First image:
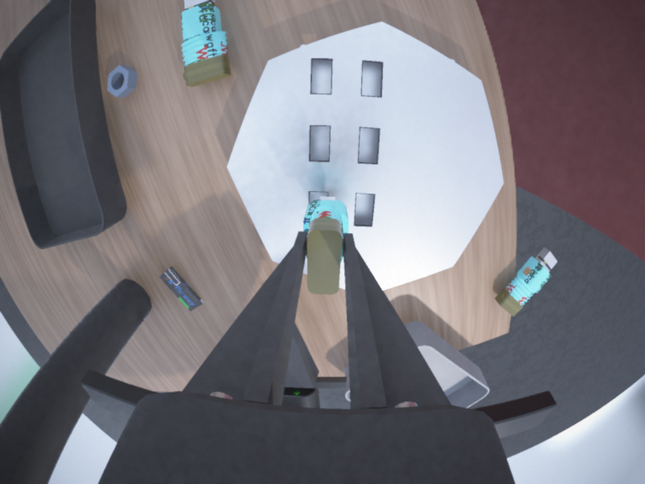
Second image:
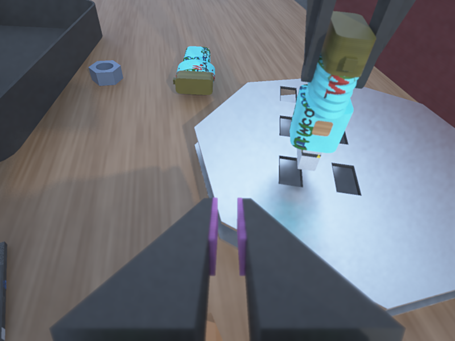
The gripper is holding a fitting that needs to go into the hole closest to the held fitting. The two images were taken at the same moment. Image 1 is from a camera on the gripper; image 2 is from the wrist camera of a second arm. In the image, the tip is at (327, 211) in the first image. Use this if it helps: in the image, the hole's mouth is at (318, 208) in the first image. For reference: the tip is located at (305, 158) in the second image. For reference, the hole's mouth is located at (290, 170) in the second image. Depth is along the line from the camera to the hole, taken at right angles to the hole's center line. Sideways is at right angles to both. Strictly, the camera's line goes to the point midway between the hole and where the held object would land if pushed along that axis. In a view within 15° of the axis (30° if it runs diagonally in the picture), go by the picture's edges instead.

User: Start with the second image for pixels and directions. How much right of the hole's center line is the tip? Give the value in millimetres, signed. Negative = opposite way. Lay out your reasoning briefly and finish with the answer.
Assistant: Tip at (305, 158), hole at (290, 170)
Gap along the axis ≈ 10.3 mm
Pushed straight in, it lands at (301, 170)
Its miss has a component of 10.0 px right
Scale that way ≈ 1.61 px/mm
Offset = 10.0 / 1.61 = 6.2 mm
Answer: 6.2

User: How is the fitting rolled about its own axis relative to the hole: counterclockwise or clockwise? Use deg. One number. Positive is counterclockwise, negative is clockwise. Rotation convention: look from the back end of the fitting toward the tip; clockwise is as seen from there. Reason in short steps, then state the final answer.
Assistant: Across its tip, its midline runs from (297, 157) to (312, 159)
Matched to the hole, that would run from (297, 157) to (312, 159)
So it's rolled about 0°
Answer: 0

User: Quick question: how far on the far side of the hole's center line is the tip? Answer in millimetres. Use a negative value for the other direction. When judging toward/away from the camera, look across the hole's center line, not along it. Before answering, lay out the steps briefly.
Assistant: The second image: tip at (305, 158), hole at (290, 170)
The first image: tip at (327, 211), hole at (318, 208)
Let g be the gap along the axis, d the offset away from the second image's camera, and s the offset to the right in the second image
s ≈ 6.2 mm
In the second image it looks 9.7 mm out along the axis: 0.74 g + 0.67 d - 0.02 s = 9.7
In the first image it looks 0.8 mm out along the axis: 0.31 g - 0.94 d + 0.1 s = 0.8
Solving: g = 10.4 mm, d = 3.2 mm
Answer: 3.2
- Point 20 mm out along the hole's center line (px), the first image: (316, 217)
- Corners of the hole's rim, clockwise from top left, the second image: (280, 156), (300, 158), (301, 186), (279, 183)
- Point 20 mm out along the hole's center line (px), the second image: (297, 146)
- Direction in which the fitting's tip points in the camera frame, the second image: [-0.06, 0.71, 0.70]
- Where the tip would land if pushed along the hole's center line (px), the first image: (327, 206)
